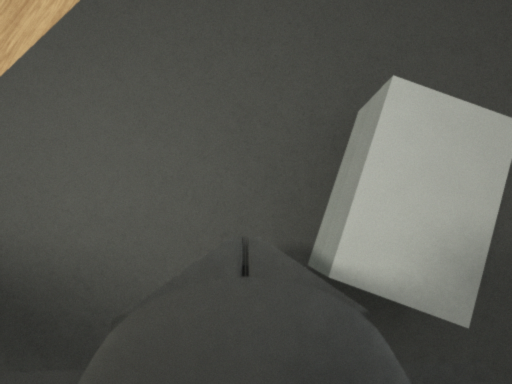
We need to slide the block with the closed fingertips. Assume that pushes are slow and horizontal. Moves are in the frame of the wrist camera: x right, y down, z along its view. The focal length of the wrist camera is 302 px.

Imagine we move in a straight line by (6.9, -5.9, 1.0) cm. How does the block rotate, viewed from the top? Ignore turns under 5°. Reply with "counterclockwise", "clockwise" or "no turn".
clockwise
